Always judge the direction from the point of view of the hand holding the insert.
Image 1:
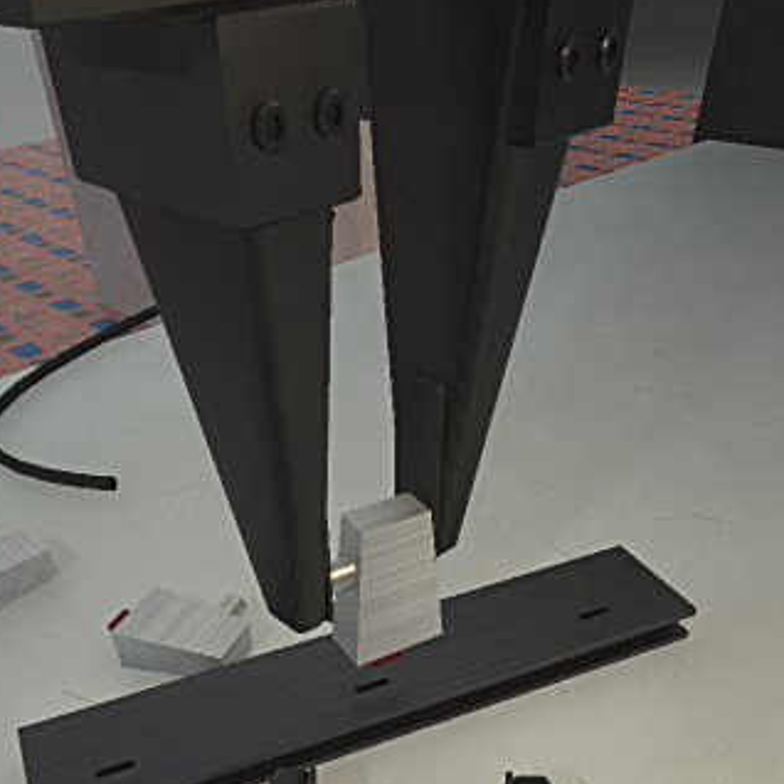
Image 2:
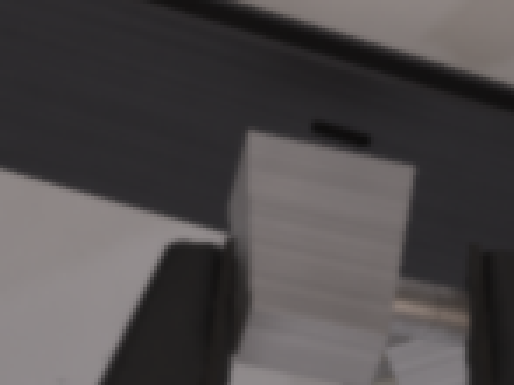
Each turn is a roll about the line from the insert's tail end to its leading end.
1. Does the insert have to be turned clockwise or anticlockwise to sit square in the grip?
Anticlockwise
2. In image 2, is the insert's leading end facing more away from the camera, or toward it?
Away
